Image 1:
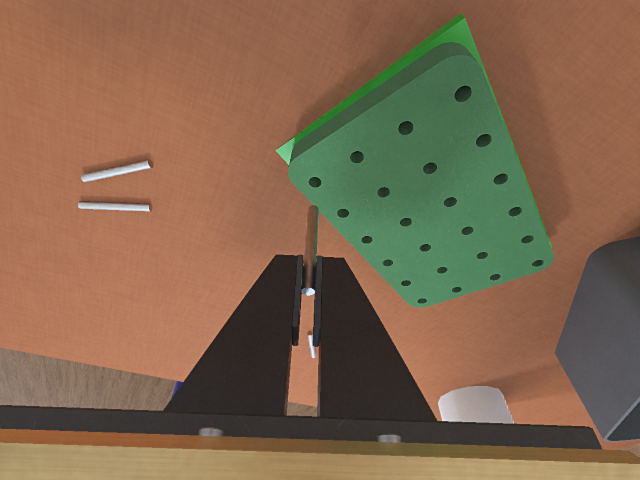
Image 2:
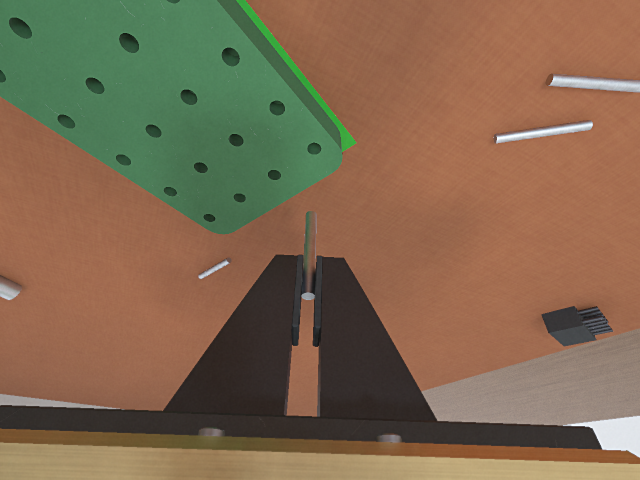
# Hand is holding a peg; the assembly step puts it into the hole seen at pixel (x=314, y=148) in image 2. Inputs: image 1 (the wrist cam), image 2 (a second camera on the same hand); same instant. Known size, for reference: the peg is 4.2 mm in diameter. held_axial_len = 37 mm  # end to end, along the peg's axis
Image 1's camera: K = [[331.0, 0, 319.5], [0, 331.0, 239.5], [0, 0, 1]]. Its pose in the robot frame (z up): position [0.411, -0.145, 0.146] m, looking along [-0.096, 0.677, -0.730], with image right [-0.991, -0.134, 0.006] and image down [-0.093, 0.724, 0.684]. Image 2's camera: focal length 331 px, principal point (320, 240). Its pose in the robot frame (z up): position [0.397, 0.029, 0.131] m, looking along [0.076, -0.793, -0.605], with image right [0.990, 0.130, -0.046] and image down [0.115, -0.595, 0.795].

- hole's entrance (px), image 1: (315, 182)
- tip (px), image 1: (313, 209)
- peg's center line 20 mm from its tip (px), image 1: (310, 249)
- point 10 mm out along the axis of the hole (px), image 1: (313, 195)
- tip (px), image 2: (311, 214)
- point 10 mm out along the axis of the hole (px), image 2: (314, 163)
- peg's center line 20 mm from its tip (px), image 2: (309, 254)
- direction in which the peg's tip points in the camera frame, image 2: [0.01, -0.74, 0.67]
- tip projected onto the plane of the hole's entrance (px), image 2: (311, 166)
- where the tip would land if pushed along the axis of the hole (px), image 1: (317, 165)
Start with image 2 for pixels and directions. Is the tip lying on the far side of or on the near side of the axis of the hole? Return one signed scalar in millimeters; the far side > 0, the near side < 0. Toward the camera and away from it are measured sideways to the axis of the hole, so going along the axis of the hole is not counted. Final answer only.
9.2
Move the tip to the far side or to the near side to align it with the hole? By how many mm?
9.2 mm to the near side
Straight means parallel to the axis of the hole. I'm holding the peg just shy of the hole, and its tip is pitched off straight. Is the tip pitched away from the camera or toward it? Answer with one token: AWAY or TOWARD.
AWAY
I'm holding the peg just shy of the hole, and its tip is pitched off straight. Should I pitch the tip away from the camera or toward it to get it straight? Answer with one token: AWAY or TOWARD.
TOWARD
